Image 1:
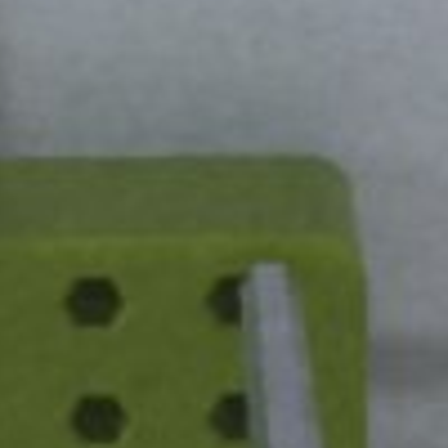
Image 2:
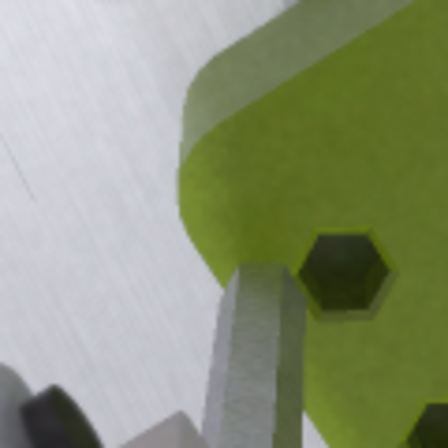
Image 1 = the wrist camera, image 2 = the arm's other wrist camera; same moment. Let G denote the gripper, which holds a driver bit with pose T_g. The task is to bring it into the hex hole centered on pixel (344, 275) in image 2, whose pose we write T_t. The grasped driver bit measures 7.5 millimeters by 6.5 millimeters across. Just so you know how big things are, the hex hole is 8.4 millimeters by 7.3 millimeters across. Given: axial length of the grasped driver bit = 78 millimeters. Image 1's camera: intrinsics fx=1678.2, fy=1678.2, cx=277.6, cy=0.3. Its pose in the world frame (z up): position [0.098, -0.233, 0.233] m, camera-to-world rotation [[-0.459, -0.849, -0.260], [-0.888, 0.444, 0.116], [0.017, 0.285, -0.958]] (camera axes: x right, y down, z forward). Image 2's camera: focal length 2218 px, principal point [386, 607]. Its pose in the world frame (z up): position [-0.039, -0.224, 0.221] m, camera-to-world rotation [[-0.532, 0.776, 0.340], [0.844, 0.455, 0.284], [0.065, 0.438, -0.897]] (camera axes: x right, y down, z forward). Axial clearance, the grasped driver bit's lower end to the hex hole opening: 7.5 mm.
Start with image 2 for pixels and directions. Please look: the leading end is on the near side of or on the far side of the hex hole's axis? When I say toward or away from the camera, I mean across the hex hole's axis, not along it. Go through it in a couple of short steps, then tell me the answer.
Image 2: leading end at [262, 298], hex hole at [344, 275]
Image 1: leading end at [268, 286], hex hole at [237, 303]
Let g be the gap along the axis, d the offset away from image 2's camera, and s the offset to the right in image 2
s ≈ -7.3 mm
In image 2 it looks 0.9 mm out along the axis: 0.3 g + 0.95 d + 0.06 s = 0.9
In image 1 it looks -2.2 mm out along the axis: 0.45 g - 0.37 d + 0.81 s = -2.2
Solving: g = 7.5 mm, d = -1.0 mm
So: near side
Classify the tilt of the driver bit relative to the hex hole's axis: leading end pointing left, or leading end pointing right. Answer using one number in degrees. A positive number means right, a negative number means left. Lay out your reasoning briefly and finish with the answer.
Leading end at [262, 298]
30 mm back along its center line: [252, 419]
If it were straight, that would be at [269, 424]
The difference has a component of 15.6 px left
At about 13.48 px/mm, that's 15.6 / 13.48 = 1.2 mm
Its tail end leans asin(1.2 / 30) = 2° that way, so its leading end points right
So: 2
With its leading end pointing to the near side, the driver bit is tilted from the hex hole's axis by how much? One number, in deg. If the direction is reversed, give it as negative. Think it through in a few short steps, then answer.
If it were straight, the driver bit would be seen about 18° from end-on
It's seen about 17° from end-on
Its tail end leans 18 - 17 = 1° to the near side, so its leading end points to the far side
So: -1
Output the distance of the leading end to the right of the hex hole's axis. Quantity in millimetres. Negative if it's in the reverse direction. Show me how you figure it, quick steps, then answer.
Leading end at [262, 298], hex hole at [344, 275]
Gap along the axis ≈ 7.5 mm
Pushed straight in, it lands at [261, 271]
Its miss has a component of 81.6 px left
Scale that way ≈ 11.16 px/mm
Offset = 81.6 / 11.16 = 7.3 mm
So: -7.3
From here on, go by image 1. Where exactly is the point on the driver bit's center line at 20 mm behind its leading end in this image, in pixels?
[276, 358]
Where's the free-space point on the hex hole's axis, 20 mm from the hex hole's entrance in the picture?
[236, 378]
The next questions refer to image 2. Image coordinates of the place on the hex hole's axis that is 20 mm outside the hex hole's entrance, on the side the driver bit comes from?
[355, 349]
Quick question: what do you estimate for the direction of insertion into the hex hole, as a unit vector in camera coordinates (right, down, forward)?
[-0.07, -0.44, 0.90]
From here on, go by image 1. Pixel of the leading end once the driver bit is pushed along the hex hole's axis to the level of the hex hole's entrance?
[268, 261]
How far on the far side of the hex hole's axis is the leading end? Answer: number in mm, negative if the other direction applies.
-6.1
